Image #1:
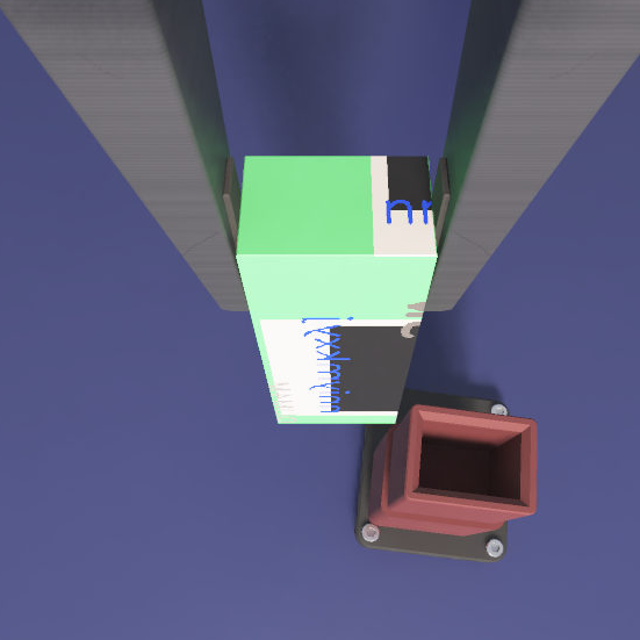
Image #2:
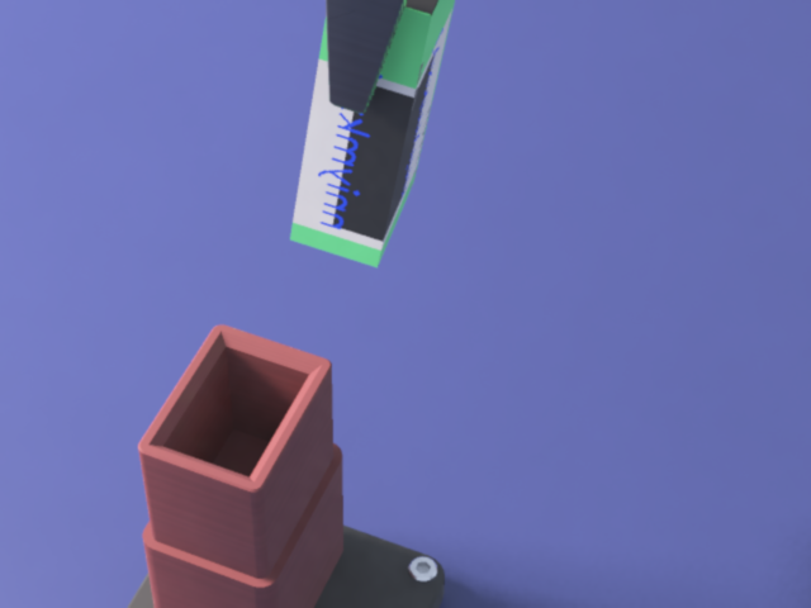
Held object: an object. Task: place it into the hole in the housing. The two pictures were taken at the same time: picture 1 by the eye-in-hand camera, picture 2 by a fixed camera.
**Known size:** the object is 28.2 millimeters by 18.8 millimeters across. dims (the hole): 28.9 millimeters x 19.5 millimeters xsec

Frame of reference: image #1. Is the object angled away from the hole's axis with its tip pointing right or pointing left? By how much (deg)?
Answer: 4° right
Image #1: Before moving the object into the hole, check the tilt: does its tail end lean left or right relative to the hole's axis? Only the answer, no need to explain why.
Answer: Left
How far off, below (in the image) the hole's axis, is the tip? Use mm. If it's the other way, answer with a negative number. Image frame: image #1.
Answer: -13.0
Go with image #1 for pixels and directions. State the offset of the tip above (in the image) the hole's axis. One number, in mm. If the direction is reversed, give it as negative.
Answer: +13.0
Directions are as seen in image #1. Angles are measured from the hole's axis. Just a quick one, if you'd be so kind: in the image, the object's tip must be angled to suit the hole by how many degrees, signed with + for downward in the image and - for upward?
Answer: -7°
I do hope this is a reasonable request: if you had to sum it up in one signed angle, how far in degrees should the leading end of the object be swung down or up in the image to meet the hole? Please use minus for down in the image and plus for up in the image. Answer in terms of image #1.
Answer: +7°
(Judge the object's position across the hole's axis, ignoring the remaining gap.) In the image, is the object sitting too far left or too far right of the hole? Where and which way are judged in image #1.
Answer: Left
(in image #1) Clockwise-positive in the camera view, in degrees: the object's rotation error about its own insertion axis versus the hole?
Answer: -6°
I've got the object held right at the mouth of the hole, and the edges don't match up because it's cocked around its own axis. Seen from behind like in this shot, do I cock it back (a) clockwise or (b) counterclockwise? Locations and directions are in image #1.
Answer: a
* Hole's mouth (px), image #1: (472, 457)
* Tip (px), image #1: (336, 388)
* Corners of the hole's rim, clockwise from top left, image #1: (424, 417), (524, 430), (522, 498), (419, 485)
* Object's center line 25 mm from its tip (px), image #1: (336, 338)
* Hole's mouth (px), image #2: (237, 403)
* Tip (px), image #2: (353, 210)
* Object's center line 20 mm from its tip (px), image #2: (367, 139)
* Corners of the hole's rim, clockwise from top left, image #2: (225, 340), (309, 368), (249, 471), (161, 440)
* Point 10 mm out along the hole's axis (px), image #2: (234, 373)
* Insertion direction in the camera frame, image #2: [-0.02, 0.66, 0.75]
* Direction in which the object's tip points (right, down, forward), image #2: [-0.16, 0.68, 0.72]
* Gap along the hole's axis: 21.6 mm
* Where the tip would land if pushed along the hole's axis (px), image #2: (353, 279)
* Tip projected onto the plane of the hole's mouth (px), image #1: (331, 410)
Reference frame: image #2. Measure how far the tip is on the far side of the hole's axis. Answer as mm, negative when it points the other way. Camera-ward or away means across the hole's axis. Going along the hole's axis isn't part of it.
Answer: +33.1
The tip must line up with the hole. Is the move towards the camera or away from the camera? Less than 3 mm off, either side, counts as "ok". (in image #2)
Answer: Towards
